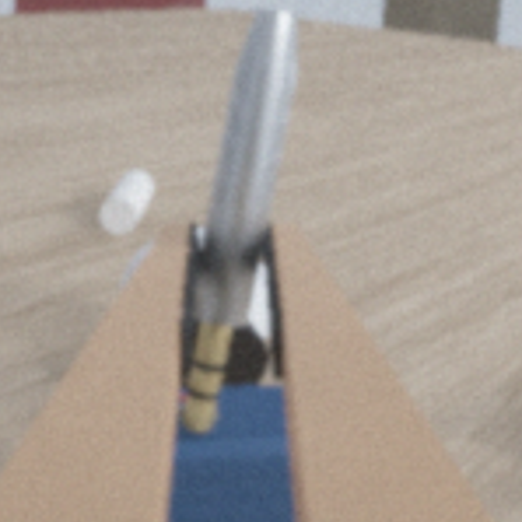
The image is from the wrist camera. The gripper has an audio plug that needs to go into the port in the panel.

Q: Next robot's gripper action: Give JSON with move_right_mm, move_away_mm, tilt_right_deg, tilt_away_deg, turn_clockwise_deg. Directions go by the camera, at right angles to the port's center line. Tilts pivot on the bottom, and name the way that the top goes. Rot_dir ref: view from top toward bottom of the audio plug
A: {"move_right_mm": -0.3, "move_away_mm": 5.1, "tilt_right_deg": -6, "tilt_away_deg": -3, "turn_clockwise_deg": 0}

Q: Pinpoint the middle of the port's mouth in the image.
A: [194, 414]

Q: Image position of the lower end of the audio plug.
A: [195, 429]

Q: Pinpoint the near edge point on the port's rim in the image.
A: [194, 421]

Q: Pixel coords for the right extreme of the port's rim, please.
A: [212, 416]

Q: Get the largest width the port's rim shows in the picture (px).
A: 36

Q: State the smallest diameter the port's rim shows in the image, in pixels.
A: 13

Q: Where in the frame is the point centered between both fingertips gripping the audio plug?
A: [231, 242]

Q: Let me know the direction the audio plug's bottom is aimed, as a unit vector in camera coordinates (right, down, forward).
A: [-0.19, 0.98, 0.06]

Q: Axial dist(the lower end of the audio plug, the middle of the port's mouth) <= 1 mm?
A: Yes

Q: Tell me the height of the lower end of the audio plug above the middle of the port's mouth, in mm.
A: 0.3

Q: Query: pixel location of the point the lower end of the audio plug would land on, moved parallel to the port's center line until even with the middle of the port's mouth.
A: [195, 431]
